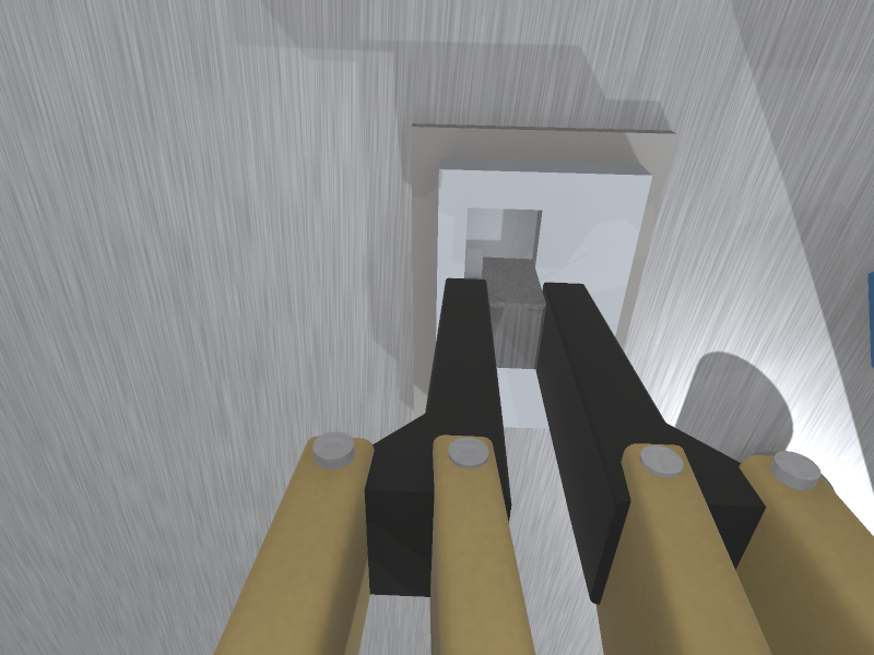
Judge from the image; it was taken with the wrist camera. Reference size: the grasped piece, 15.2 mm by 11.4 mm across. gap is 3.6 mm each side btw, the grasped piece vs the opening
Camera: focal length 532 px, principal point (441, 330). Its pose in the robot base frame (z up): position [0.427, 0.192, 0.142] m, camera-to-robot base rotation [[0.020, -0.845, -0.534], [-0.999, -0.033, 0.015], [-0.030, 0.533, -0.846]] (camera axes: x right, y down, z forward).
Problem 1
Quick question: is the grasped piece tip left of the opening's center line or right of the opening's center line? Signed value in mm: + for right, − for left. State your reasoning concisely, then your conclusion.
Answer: Tip at (504, 286), opening at (501, 250)
Gap along the axis ≈ 14.3 mm
Pushed straight in, it lands at (500, 261)
Its miss has a component of 2.3 px left
Scale that way ≈ 3.88 px/mm
Offset = 2.3 / 3.88 = 0.6 mm
=> -0.6
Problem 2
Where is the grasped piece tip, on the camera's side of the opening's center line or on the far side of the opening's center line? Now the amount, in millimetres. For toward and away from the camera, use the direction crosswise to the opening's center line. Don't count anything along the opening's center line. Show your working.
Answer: Tip at (504, 286), opening at (501, 250)
Gap along the axis ≈ 14.3 mm
Pushed straight in, it lands at (500, 261)
Its miss has a component of 10.4 px away from the camera
Scale that way ≈ 3.52 px/mm
Offset = 10.4 / 3.52 = 3.0 mm
=> 3.0 mm to the far side
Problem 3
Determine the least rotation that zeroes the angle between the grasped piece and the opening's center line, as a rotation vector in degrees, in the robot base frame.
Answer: [0, -2, 0]
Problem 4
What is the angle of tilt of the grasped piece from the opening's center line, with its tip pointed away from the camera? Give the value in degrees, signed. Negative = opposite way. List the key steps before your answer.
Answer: If it were straight, the grasped piece would be seen about 28° from end-on
It's seen about 26° from end-on
Its tail end leans 28 - 26 = 2° towards the camera, so its tip points away from the camera
=> 2
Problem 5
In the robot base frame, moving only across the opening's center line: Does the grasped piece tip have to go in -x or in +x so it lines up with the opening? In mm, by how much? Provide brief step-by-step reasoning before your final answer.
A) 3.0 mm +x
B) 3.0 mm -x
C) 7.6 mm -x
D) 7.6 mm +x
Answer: Move right ≈ 0.6 mm, along [0.22, -0.98, 0.00]
Move away from the camera ≈ -2.9 mm, along [-0.98, -0.22, 0.00]
x: 0.6 × 0.22 + -2.9 × -0.98 = 3.0 mm
=> A
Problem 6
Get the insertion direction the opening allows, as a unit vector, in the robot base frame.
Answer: [0.00, 0.00, -1.00]
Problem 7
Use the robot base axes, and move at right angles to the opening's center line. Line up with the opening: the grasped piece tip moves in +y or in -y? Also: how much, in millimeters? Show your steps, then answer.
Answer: Move right ≈ 0.6 mm, along [0.22, -0.98, 0.00]
Move away from the camera ≈ -2.9 mm, along [-0.98, -0.22, 0.00]
y: 0.6 × -0.98 + -2.9 × -0.22 = 0.1 mm
=> 0.1 mm +y
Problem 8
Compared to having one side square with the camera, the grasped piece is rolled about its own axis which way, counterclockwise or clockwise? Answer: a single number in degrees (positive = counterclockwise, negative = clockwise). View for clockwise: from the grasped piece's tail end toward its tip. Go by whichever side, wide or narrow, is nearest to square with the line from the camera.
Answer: -14
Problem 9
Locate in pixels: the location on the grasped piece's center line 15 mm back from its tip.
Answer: (509, 316)
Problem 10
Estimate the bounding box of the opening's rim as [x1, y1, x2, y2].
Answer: [463, 207, 542, 290]
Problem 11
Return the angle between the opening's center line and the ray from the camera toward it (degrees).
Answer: 24
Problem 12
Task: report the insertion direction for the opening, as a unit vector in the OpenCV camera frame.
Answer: [0.03, -0.53, 0.85]
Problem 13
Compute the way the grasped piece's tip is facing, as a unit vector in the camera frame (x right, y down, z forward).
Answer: [0.03, -0.50, 0.86]
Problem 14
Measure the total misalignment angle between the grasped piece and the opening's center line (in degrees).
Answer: 2
